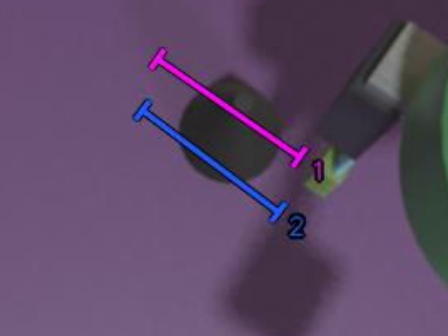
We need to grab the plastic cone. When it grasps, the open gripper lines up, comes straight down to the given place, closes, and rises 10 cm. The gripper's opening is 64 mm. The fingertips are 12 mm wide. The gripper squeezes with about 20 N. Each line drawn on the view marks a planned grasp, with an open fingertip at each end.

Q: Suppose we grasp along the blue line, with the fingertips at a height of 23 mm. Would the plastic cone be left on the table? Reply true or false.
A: true
